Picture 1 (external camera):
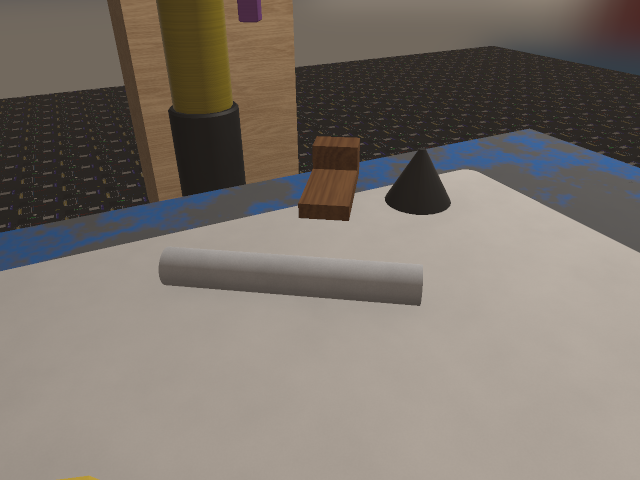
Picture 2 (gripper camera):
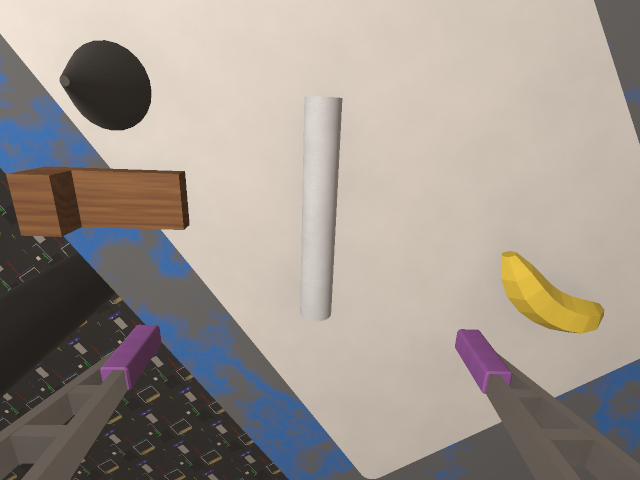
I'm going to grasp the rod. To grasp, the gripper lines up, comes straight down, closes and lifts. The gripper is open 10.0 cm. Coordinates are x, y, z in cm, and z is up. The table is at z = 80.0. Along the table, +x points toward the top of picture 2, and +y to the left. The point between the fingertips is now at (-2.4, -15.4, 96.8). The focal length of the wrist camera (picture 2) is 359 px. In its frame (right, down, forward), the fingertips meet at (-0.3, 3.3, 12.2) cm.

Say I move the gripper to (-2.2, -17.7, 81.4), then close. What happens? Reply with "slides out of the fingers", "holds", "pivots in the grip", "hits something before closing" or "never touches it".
holds

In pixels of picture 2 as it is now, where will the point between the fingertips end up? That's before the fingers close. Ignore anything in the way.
(342, 212)

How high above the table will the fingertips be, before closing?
1.4 cm
